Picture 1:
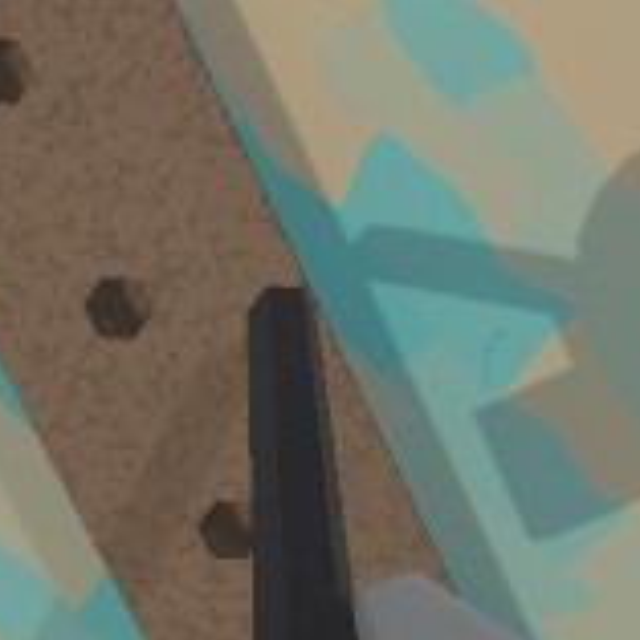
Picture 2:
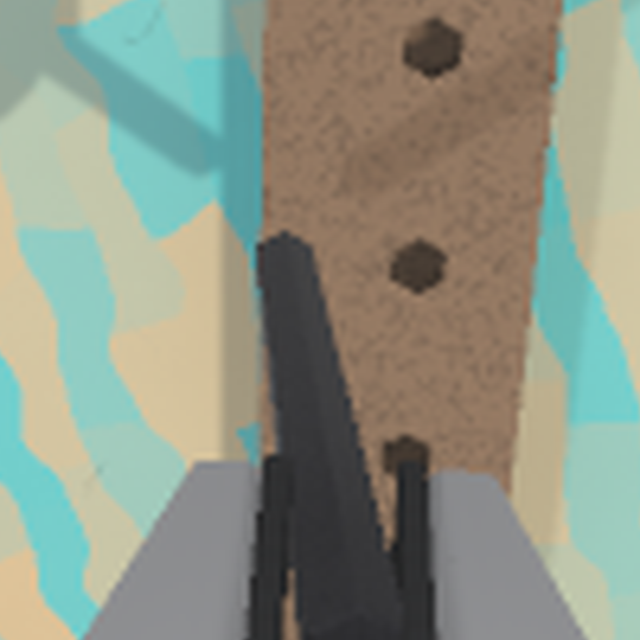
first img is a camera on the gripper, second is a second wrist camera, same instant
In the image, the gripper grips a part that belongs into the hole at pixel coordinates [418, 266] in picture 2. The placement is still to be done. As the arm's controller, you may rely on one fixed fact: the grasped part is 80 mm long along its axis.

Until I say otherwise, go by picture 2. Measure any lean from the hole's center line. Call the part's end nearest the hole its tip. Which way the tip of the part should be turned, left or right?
It should be turned to the right.
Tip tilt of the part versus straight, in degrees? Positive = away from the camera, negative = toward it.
+9.5°
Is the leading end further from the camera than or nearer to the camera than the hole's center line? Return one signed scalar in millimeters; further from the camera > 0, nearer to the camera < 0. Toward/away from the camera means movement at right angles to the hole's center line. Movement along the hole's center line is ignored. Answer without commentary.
-6.0
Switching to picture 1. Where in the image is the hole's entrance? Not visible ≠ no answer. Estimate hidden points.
(118, 308)
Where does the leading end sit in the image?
(281, 313)
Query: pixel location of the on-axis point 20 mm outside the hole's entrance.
(104, 347)
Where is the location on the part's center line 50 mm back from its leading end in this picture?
(303, 595)
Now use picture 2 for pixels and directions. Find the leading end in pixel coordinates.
(283, 259)
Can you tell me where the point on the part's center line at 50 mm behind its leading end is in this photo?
(317, 444)
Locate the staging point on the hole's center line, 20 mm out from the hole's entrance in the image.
(425, 351)
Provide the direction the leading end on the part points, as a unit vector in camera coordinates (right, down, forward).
[-0.09, -0.40, 0.91]
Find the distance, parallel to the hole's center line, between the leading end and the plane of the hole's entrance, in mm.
11.2 mm
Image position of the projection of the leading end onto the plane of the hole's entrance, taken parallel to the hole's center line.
(288, 216)
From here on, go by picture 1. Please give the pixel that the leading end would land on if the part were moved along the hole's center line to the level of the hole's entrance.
(277, 293)
